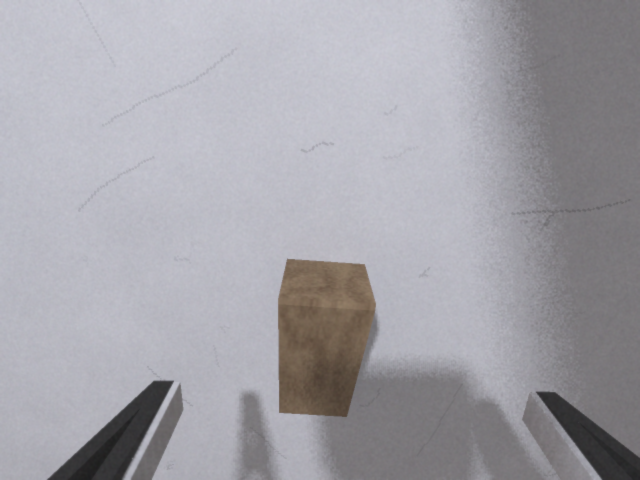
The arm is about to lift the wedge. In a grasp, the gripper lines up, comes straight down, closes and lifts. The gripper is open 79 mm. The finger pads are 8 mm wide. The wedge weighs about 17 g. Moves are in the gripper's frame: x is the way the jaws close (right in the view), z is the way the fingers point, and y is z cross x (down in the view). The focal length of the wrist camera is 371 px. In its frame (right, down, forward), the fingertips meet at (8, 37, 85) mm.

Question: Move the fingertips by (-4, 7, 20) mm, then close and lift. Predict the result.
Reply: The fingers miss it, and close on air.

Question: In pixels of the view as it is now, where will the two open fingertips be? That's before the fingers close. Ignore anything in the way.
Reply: (196, 363) and (469, 371)
